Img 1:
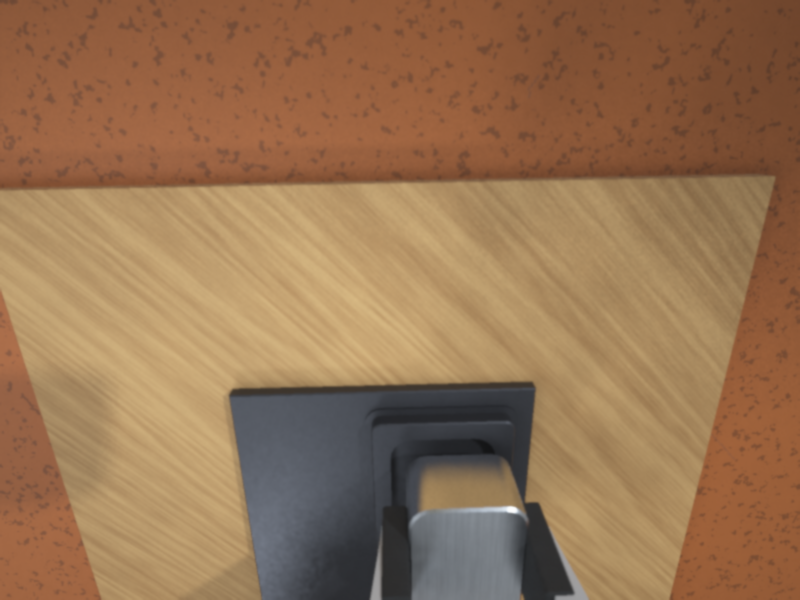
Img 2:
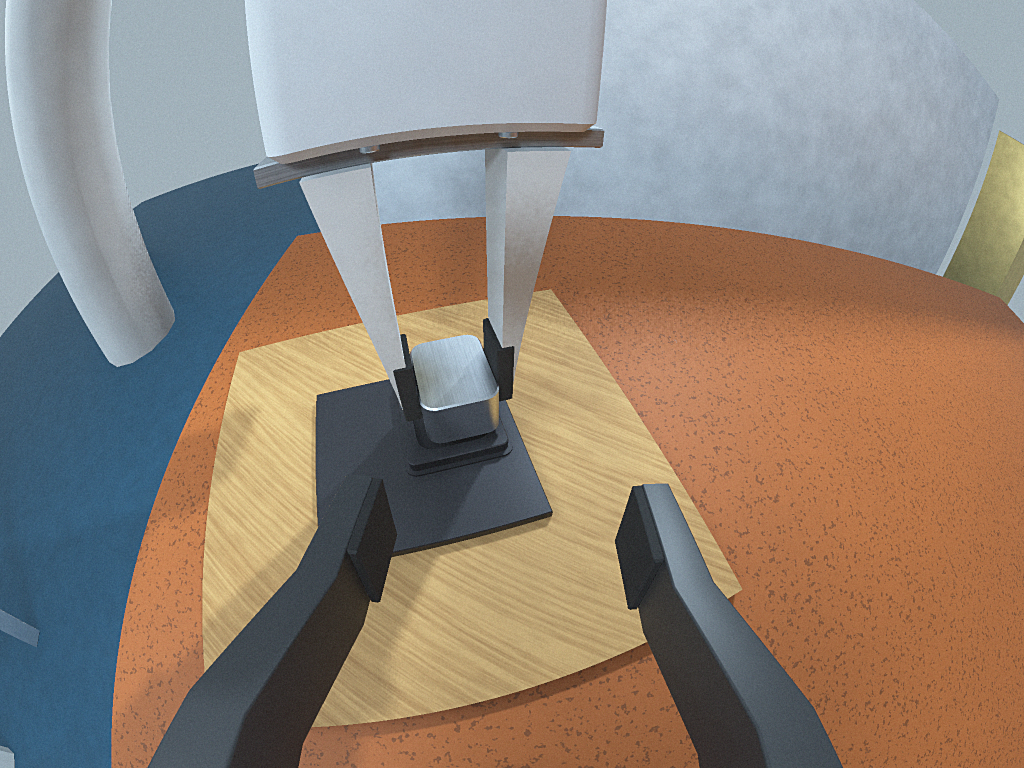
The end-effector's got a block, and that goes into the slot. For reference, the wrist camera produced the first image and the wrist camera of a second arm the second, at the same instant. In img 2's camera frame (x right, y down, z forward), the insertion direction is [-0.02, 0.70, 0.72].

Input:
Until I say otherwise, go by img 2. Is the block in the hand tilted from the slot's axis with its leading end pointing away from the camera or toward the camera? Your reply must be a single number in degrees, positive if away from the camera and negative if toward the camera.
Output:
0
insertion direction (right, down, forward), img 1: [-0.02, -0.35, 0.94]
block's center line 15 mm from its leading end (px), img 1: (463, 548)
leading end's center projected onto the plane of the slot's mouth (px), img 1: (455, 497)
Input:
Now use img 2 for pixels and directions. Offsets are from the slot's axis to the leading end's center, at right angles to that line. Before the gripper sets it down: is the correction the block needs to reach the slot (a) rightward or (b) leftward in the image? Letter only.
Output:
b
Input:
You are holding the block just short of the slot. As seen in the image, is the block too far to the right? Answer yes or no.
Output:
Yes
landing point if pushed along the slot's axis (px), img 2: (456, 409)
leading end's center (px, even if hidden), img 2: (456, 403)
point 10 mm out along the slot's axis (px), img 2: (444, 392)
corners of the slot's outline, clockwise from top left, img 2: (406, 384), (470, 371), (493, 435), (419, 452)
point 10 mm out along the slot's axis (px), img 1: (445, 518)
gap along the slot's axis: 4 mm
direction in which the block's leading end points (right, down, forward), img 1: [-0.02, -0.35, 0.94]
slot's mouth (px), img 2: (446, 408)
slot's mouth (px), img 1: (442, 493)
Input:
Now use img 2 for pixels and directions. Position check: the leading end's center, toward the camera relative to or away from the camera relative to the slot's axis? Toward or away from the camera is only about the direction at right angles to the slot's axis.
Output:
toward
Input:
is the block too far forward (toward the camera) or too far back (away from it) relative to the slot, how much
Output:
too far forward, 1 mm
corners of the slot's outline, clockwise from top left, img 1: (389, 440), (496, 438), (489, 541), (392, 544)
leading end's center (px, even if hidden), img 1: (456, 506)
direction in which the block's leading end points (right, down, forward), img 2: [-0.02, 0.70, 0.72]
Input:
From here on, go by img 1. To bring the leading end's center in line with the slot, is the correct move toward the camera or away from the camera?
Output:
toward
